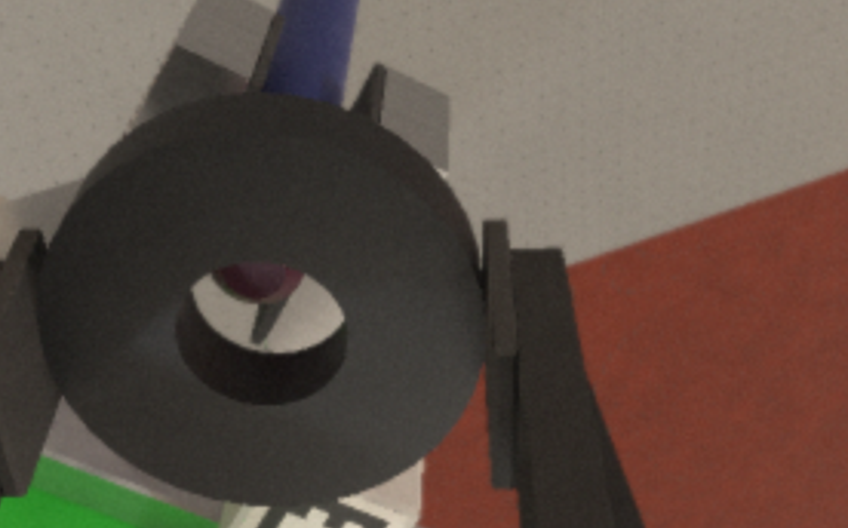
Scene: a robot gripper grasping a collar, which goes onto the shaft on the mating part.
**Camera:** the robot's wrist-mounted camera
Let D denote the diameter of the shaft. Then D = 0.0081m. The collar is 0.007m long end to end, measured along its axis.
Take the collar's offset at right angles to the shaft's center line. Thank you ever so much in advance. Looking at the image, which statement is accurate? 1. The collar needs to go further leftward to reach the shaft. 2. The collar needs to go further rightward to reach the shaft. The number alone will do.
1
